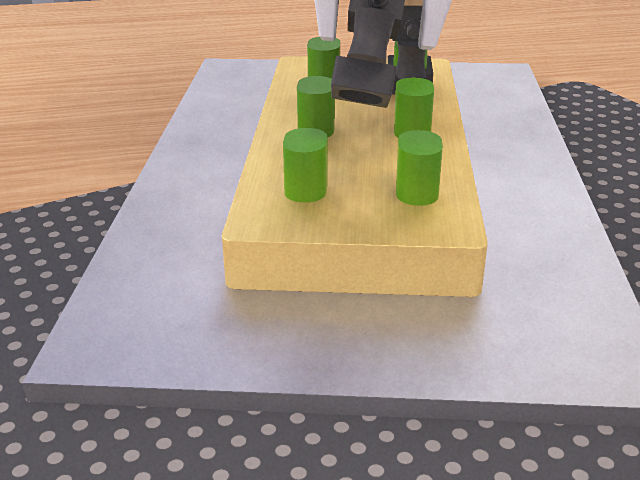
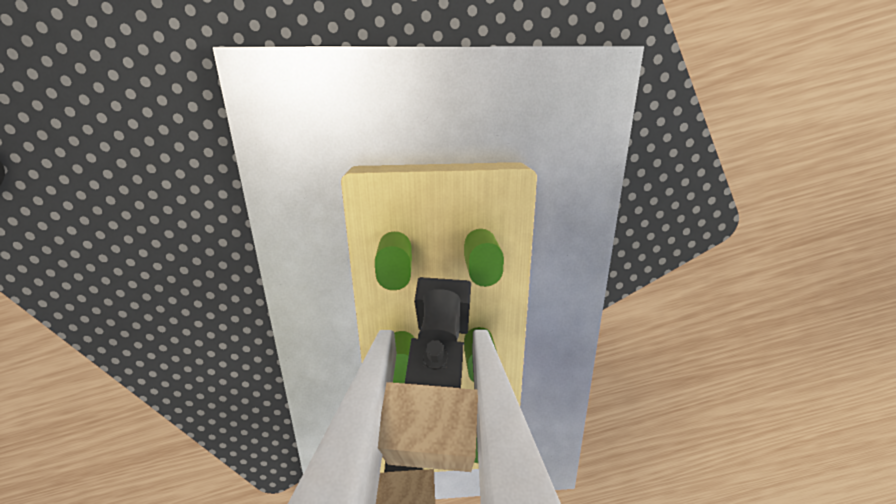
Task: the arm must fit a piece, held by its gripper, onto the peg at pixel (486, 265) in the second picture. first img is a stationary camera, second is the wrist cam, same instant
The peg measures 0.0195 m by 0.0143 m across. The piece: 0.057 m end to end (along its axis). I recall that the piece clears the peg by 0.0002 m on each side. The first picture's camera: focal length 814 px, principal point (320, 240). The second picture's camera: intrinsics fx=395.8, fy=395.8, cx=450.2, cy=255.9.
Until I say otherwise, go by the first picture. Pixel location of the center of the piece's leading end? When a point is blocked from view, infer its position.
(360, 97)

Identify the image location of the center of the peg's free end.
(305, 139)

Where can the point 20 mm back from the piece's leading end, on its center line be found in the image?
(371, 36)

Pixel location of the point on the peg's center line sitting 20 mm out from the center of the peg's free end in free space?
(304, 81)

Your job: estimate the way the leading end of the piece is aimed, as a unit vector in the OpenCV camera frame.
[-0.18, 0.98, 0.00]

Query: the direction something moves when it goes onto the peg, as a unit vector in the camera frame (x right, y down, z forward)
[0.01, 0.85, 0.52]

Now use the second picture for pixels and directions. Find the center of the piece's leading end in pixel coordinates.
(444, 295)

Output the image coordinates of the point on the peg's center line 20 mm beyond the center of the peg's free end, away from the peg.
(495, 287)

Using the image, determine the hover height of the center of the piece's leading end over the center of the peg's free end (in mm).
12.8 mm

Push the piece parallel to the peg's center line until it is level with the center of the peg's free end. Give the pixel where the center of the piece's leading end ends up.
(443, 281)

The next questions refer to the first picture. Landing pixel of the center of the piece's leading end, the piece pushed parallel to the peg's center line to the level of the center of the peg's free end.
(359, 133)

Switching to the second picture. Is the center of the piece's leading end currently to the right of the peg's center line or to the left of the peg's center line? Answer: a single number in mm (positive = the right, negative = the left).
-18.7

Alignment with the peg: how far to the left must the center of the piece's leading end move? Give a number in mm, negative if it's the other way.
-18.7

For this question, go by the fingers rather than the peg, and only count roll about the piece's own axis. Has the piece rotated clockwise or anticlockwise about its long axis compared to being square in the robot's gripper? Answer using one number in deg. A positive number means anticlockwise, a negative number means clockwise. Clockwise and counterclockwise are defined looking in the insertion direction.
0

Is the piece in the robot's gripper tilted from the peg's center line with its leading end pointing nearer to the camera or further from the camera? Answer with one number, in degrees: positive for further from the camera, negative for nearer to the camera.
-29

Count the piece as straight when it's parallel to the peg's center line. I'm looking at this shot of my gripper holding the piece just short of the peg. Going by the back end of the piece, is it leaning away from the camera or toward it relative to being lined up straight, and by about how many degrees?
Away from the camera, 29°

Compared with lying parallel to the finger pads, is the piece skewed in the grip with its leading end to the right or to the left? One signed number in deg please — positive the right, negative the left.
5

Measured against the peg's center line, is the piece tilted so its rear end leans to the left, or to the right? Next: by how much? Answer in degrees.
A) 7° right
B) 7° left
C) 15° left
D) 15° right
C

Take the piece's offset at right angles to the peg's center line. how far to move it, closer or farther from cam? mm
closer, 2.1 mm
